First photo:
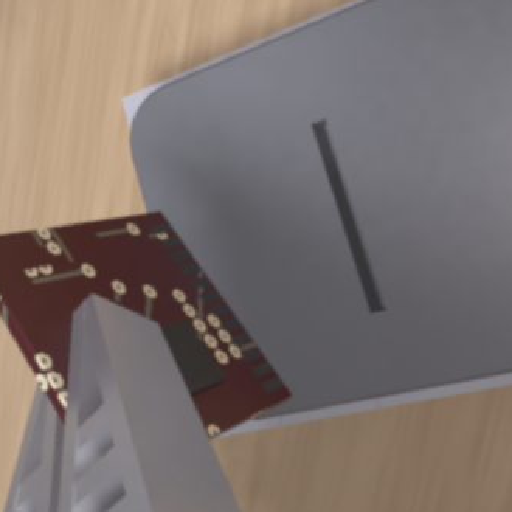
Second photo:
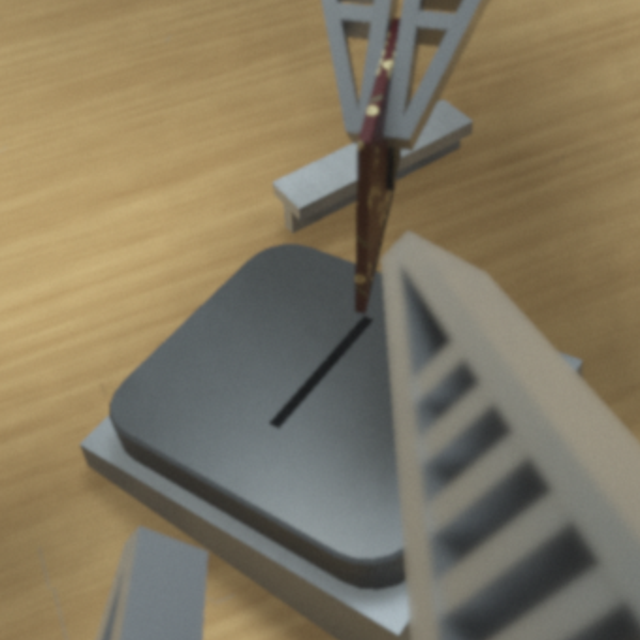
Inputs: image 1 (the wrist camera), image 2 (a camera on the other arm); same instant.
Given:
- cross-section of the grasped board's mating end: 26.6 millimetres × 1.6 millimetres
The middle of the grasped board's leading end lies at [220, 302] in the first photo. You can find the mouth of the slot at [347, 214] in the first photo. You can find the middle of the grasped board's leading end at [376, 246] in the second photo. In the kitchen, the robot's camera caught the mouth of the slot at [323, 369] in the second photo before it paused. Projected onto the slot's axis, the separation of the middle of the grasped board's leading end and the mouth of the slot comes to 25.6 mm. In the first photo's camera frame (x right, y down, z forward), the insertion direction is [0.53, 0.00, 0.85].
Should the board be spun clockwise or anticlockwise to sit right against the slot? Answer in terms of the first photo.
clockwise
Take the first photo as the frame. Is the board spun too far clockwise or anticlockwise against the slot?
anticlockwise
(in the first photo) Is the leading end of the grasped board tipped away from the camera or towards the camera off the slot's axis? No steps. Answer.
Towards
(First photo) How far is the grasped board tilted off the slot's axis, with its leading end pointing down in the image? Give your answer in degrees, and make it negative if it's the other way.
-1
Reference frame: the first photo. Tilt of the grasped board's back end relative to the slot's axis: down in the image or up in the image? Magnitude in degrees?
Down, 1°
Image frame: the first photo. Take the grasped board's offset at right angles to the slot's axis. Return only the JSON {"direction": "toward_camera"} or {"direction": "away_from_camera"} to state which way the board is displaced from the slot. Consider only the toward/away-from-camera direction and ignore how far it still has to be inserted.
{"direction": "away_from_camera"}
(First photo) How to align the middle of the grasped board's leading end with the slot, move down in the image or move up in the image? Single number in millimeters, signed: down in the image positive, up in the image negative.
-7
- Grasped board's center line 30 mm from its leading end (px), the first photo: [36, 356]
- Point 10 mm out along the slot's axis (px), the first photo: [324, 217]
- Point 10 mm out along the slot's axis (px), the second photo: [313, 327]
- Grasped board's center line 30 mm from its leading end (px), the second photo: [382, 80]
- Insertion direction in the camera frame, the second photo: [0.18, 0.75, 0.63]
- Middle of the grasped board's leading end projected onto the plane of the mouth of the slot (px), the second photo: [395, 363]
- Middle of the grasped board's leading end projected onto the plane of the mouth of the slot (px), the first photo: [296, 279]
